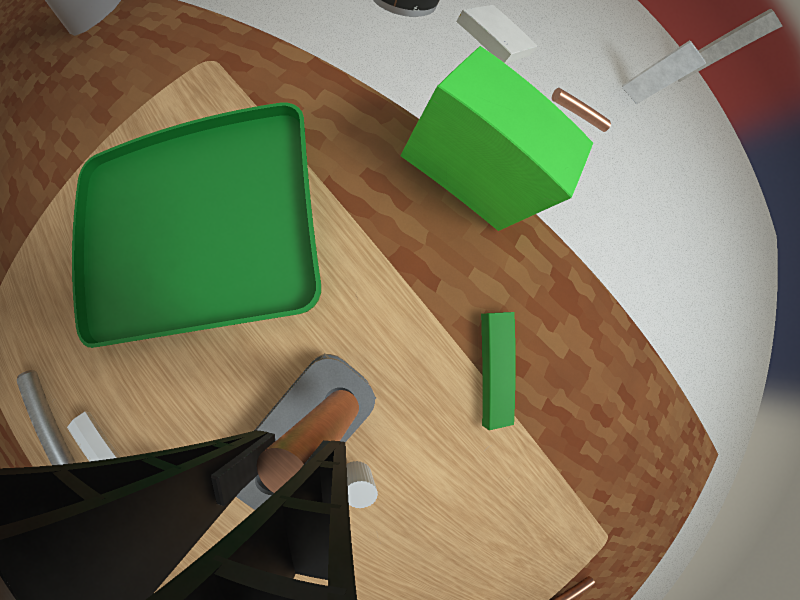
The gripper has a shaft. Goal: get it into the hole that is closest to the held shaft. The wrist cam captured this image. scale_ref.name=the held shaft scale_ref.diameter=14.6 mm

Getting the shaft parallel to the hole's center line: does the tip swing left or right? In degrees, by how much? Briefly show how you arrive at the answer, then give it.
Tip at (342, 406)
50 mm back along its center line: (300, 453)
If it were straight, that would be at (351, 457)
The difference has a component of 50.3 px left
At about 3.51 px/mm, that's 50.3 / 3.51 = 14.3 mm
Its back end leans asin(14.3 / 50) = 17° that way, so its tip points right
So: left, 17°
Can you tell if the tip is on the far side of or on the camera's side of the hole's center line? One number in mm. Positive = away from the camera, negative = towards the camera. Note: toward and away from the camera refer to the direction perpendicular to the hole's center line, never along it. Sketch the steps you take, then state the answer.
Tip at (342, 406), hole at (340, 402)
Gap along the axis ≈ 25.4 mm
Pushed straight in, it lands at (340, 391)
Its miss has a component of 10.8 px towards the camera
Scale that way ≈ 1.87 px/mm
Offset = 10.8 / 1.87 = 5.8 mm
So: -5.8
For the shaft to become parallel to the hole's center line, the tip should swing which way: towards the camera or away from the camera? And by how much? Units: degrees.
towards, 2°
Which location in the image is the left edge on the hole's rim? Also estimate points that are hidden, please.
(324, 404)
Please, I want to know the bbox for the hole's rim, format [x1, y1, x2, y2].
[324, 387, 355, 417]
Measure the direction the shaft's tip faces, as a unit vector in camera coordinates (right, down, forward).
[0.07, 0.04, 1.00]
